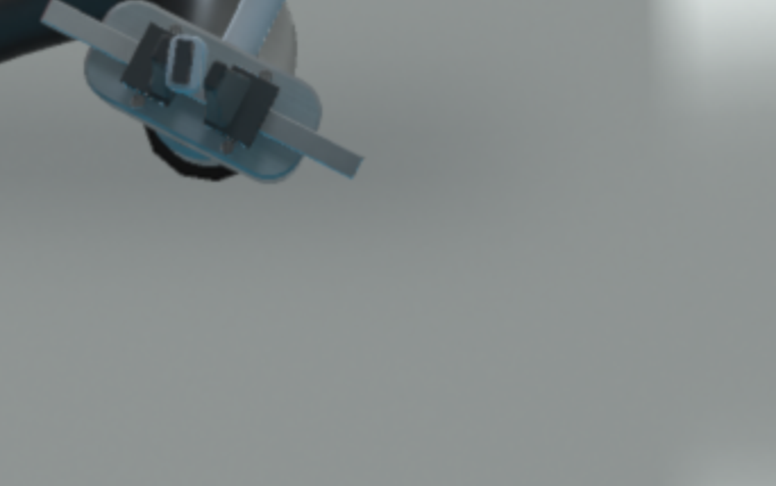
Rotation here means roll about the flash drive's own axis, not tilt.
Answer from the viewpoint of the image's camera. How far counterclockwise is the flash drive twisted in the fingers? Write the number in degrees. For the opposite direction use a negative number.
20

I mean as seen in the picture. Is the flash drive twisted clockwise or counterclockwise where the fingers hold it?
Counterclockwise

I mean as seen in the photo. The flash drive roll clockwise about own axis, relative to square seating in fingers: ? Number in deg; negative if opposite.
-20
